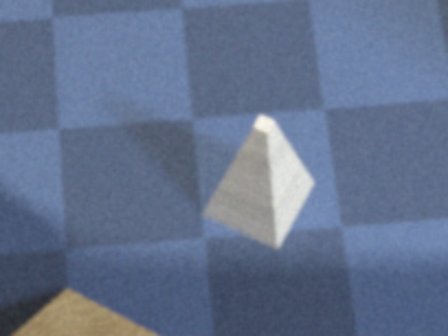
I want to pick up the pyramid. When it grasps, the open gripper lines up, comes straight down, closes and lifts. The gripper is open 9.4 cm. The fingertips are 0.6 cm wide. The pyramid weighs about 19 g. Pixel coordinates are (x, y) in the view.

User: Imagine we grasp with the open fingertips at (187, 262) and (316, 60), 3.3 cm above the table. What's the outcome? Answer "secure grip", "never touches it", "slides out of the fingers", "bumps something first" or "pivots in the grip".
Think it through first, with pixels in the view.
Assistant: Way in: clear.
The fingers overlap it by 2.1 cm from their tips.
Width at the pads: 1.4 cm
Once gripped, the pads press on it about 15° from head-on.
Weight: about 19 g
Center of mass: (260, 178), 0.2 cm horizontally from the middle of where it's gripped
The pads can hold that.
Answer: secure grip
